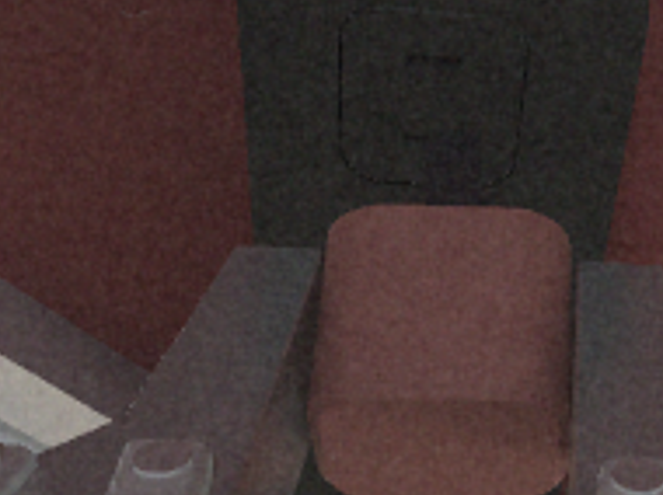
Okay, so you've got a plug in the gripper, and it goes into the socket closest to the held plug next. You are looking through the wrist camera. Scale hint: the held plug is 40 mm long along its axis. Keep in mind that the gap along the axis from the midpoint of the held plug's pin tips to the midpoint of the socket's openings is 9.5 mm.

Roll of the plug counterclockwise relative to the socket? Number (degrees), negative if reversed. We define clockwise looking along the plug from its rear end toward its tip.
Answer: +4.2

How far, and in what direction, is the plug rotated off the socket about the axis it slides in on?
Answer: 4.2 degrees counterclockwise

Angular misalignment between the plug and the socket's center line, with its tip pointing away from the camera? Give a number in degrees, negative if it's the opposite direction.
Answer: -7.5

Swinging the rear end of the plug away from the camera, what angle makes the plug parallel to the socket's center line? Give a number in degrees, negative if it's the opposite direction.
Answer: -7.5

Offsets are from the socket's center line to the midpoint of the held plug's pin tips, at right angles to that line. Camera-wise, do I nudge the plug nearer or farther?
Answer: nearer

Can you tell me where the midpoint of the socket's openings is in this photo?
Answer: [431, 103]

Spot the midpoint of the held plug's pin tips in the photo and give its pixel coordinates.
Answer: [456, 167]

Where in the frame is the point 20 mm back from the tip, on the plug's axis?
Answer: [449, 300]

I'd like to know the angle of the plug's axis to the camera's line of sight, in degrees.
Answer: 48.8

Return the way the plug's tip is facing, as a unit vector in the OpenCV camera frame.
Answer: [-0.04, -0.81, 0.59]

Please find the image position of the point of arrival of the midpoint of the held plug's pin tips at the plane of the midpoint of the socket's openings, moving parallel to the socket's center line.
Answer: [459, 117]

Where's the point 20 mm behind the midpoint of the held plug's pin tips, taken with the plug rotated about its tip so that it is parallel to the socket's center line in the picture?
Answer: [450, 285]
